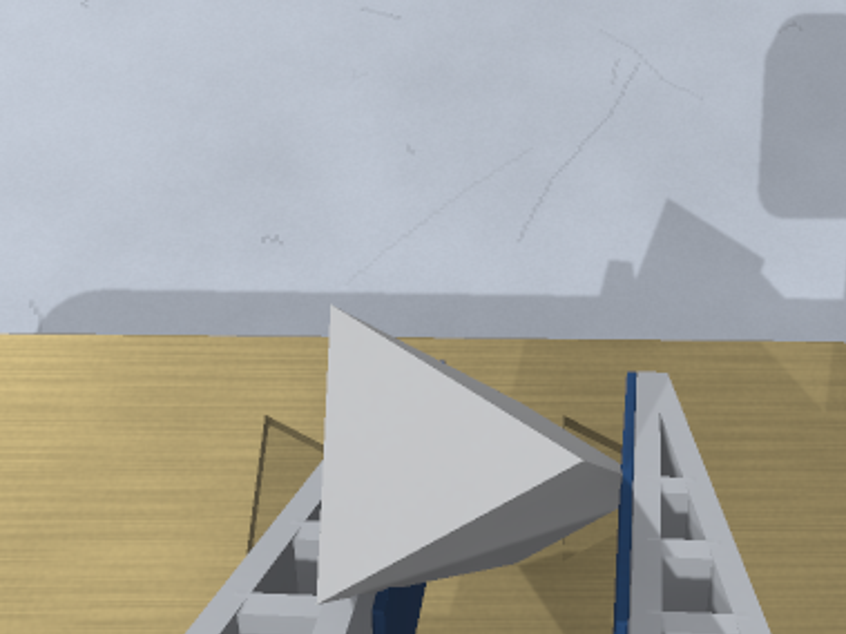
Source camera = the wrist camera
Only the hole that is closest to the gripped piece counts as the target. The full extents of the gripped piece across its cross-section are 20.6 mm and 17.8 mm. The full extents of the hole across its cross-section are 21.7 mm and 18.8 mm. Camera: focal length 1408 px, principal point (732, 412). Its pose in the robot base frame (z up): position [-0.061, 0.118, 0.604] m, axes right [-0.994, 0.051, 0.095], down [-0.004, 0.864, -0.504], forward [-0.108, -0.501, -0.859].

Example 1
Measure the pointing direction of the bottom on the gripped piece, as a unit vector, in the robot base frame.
[-0.11, -0.44, -0.89]
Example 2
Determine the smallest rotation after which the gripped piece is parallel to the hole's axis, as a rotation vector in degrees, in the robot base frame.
[26, -7, 0]
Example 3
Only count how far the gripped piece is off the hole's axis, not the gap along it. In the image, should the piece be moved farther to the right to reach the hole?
Yes
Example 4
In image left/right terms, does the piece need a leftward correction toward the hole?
No
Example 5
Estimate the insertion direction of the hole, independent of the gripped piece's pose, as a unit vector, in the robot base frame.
[0.00, 0.00, -1.00]
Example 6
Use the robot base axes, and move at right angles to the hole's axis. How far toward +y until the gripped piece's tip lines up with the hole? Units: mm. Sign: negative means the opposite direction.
-2
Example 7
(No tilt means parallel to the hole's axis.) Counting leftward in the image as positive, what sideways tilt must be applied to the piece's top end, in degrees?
-6°
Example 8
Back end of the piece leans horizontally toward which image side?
Left
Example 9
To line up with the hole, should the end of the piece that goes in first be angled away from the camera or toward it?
toward
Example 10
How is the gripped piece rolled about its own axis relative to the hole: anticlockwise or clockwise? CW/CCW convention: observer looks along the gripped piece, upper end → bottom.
Clockwise
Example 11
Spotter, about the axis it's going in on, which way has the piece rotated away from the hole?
Clockwise
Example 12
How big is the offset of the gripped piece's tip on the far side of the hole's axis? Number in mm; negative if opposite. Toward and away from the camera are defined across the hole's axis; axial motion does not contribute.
-3
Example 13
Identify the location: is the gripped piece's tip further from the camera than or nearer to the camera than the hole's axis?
Nearer
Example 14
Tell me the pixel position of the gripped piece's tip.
(565, 484)
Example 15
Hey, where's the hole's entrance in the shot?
(610, 486)
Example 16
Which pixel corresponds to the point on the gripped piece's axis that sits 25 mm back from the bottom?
(537, 479)
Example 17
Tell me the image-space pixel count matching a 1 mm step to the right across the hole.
7.5
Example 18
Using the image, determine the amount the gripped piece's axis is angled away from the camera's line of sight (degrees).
7
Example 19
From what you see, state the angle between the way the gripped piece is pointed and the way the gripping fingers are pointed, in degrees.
38
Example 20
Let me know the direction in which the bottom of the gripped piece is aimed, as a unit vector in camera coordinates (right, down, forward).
[0.01, 0.07, 1.00]
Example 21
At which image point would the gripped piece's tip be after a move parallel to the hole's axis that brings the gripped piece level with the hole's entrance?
(565, 502)
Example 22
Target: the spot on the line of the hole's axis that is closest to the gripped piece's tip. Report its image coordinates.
(611, 467)
